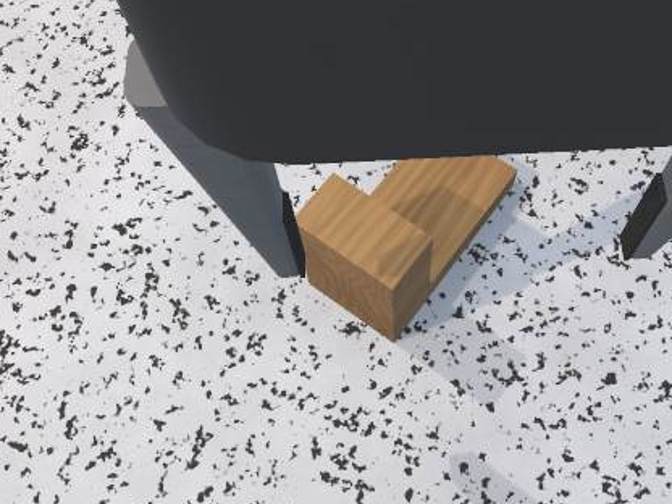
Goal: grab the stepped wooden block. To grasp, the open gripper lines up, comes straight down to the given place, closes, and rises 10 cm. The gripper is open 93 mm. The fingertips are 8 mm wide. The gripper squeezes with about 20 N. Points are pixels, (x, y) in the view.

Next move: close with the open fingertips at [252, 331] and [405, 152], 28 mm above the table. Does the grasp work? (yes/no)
yes
